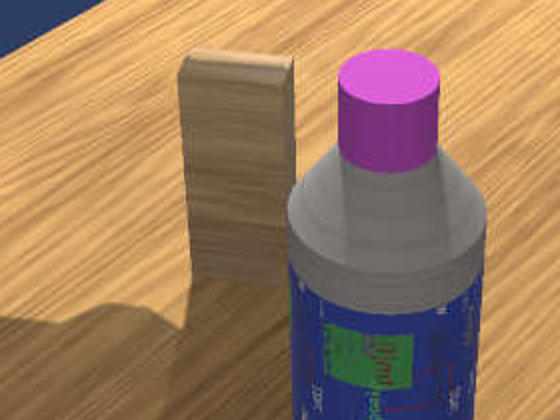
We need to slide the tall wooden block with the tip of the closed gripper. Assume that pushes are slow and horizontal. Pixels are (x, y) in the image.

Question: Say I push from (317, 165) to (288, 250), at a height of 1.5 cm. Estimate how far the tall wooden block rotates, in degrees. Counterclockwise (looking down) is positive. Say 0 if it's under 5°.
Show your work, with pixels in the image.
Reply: In the image, it goes mostly down.
The center of mass is at (240, 170). Projected to the push's height, it's at (243, 236).
The push's line passes right of the center of mass.
Pushing down, right of the center of mass, turns it clockwise.
Answer: -47
